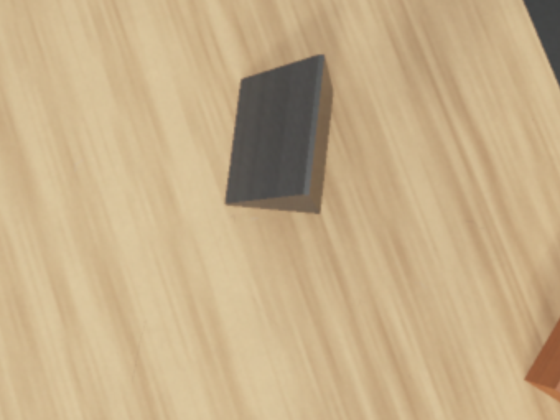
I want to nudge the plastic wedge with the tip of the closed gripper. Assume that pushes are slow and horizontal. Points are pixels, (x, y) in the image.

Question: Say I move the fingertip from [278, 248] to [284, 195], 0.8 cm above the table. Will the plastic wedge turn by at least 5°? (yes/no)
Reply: no

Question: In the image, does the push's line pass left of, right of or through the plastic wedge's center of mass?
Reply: Through it

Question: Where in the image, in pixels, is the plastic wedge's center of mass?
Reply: [288, 139]

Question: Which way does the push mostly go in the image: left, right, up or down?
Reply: up
